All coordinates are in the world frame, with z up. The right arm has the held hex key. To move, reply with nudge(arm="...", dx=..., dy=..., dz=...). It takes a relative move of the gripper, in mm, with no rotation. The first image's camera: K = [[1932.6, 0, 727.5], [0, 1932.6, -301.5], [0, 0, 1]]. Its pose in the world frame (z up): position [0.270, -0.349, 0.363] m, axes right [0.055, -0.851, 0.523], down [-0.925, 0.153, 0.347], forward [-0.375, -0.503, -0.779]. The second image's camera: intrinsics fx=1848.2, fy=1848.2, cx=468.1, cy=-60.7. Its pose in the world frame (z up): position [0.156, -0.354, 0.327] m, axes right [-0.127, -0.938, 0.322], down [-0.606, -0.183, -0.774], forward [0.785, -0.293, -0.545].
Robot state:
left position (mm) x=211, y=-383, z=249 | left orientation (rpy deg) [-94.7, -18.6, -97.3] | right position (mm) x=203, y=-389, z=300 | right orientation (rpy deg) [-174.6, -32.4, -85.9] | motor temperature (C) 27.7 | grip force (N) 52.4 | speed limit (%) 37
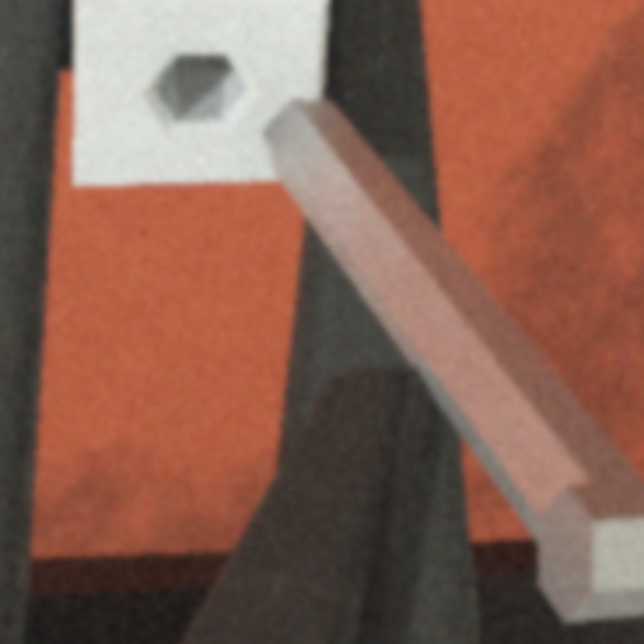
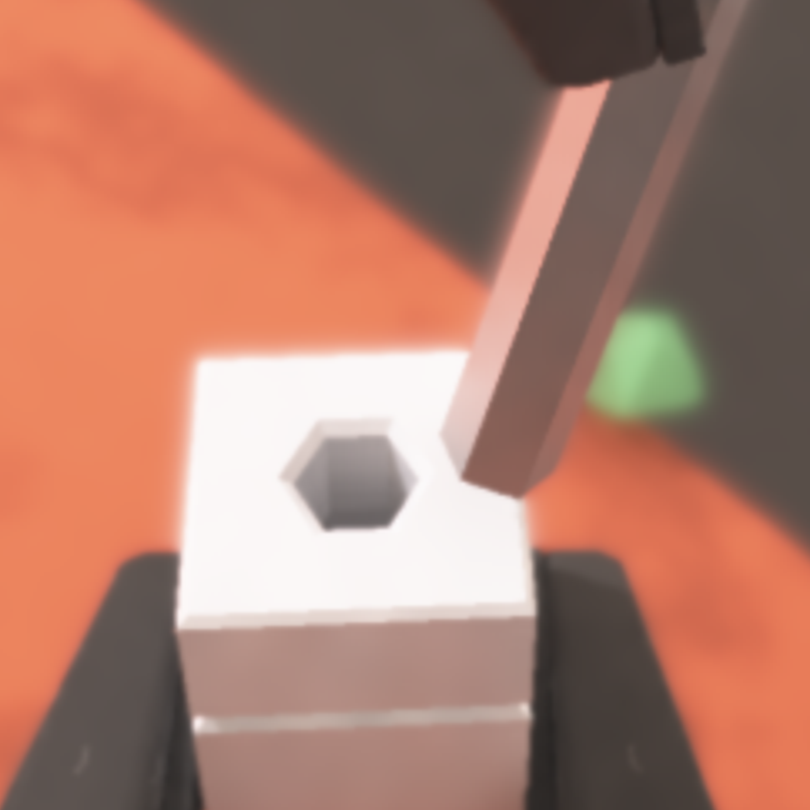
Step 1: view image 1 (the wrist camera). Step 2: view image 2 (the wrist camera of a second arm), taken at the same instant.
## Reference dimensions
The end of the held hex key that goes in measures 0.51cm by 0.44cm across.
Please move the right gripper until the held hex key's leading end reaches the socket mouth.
nudge(arm="right", dx=2, dy=5, dz=-4)
